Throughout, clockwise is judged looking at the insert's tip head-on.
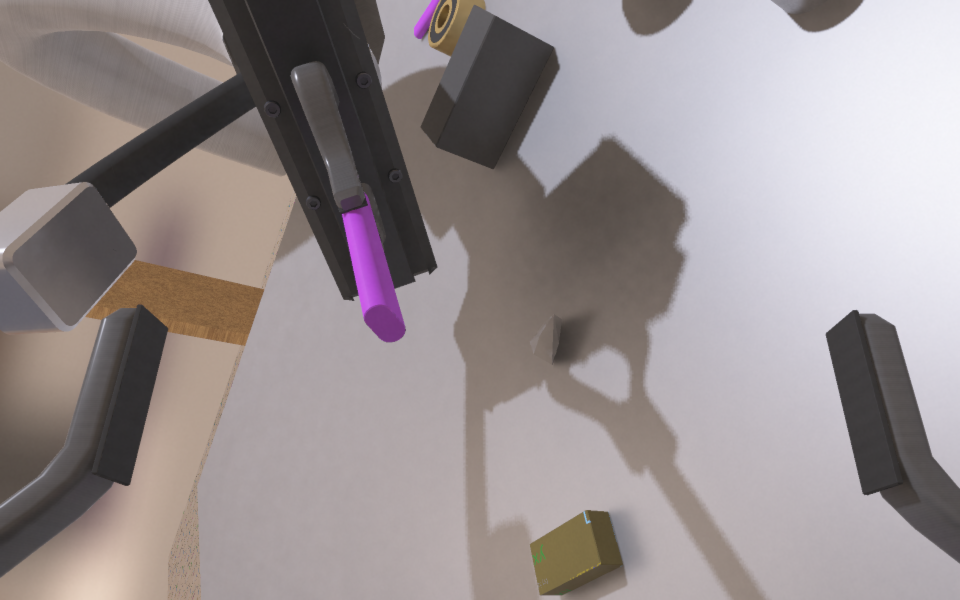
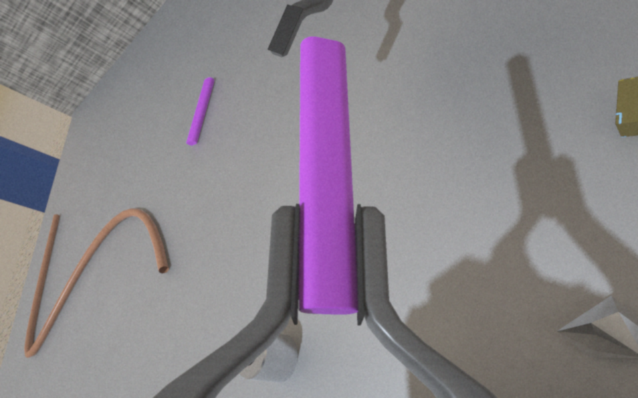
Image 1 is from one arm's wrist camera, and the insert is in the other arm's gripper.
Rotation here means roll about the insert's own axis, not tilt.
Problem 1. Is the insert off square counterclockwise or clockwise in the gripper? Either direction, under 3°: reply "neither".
counterclockwise
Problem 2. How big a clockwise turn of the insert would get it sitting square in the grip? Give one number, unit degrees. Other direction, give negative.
16
